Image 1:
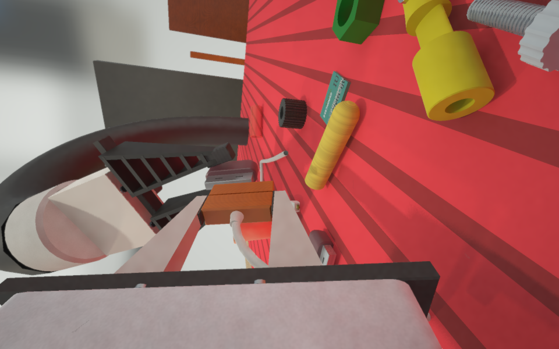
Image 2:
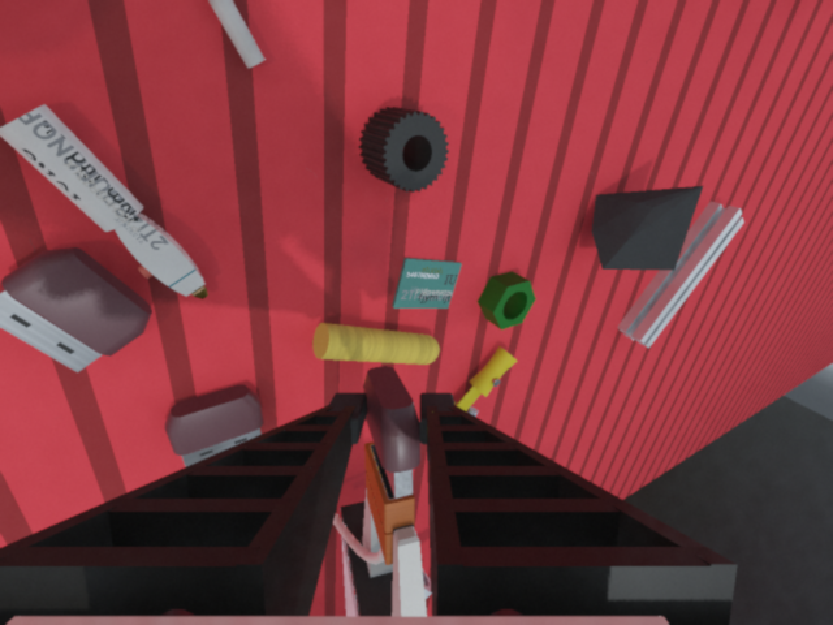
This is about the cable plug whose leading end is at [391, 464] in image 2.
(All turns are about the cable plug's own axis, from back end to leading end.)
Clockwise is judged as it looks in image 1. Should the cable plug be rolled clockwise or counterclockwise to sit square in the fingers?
Counterclockwise
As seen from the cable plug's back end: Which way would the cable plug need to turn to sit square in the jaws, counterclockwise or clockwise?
Clockwise
